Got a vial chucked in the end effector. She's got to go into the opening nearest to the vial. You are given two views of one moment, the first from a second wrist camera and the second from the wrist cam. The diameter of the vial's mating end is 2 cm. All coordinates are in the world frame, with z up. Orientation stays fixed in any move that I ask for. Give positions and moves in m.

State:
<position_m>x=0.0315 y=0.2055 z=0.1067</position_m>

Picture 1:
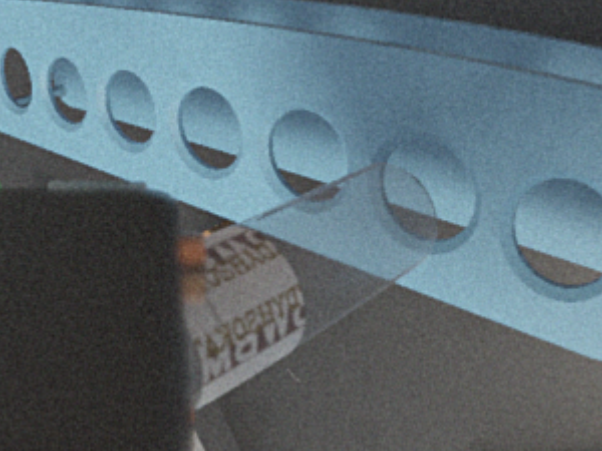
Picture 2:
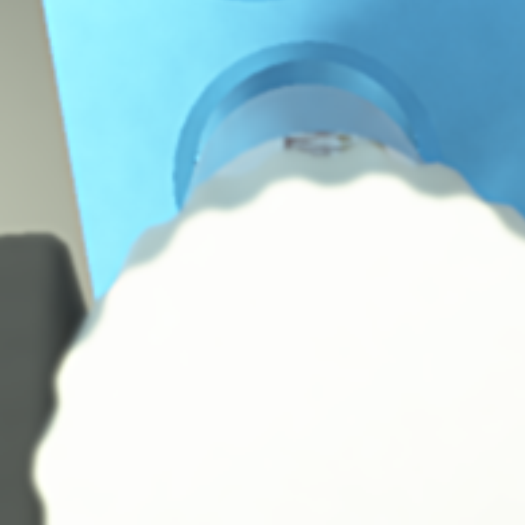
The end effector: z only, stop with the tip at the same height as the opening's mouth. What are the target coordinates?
x=0.0315 y=0.2055 z=0.0949
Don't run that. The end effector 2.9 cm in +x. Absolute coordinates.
x=0.0605 y=0.2055 z=0.1067
